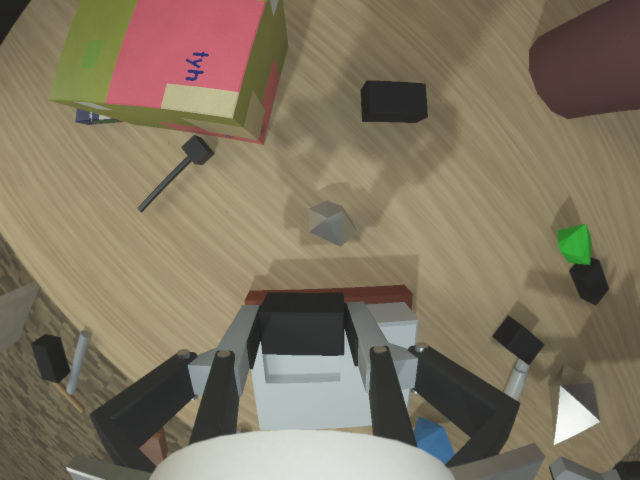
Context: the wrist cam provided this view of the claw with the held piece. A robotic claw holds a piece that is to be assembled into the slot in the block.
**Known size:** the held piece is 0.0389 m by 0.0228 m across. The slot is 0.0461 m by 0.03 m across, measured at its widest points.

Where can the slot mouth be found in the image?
[301, 362]

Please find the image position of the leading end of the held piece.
[306, 312]

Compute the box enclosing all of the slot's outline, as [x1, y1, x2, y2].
[260, 339, 340, 383]

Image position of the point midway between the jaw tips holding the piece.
[303, 315]

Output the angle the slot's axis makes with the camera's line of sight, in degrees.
32

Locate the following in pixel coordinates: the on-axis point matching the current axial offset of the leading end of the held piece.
[301, 371]

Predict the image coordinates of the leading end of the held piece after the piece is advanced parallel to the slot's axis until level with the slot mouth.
[306, 305]

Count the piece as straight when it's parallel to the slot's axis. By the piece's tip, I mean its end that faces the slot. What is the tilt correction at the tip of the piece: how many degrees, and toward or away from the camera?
3° away from the camera

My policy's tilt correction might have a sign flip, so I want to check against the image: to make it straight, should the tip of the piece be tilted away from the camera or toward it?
The tip should be tilted away from the camera.

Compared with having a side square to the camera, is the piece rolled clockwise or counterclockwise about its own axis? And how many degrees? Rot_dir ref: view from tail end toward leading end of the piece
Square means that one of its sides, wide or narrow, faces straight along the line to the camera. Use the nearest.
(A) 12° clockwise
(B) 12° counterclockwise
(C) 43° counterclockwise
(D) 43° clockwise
B

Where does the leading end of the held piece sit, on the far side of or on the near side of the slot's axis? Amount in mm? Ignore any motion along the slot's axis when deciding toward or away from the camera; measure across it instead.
37 mm to the near side
